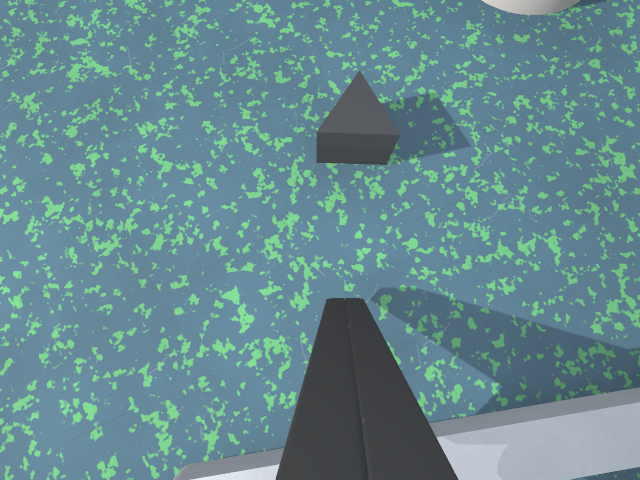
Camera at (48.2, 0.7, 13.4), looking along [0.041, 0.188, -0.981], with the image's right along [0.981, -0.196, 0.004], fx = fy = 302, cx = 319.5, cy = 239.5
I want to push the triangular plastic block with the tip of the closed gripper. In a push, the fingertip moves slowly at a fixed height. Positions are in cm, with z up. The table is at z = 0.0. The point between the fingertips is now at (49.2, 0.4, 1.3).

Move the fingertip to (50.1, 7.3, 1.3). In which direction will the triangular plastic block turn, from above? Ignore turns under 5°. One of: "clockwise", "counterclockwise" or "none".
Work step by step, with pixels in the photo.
The push goes from (344, 301) to (332, 139).
In the photo, it goes mostly up.
The center of mass is at (354, 130).
The push's line passes left of the center of mass.
Pushing up, left of the center of mass, turns it clockwise.
Answer: clockwise

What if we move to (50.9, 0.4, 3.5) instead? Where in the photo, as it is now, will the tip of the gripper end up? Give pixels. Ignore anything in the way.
(402, 291)
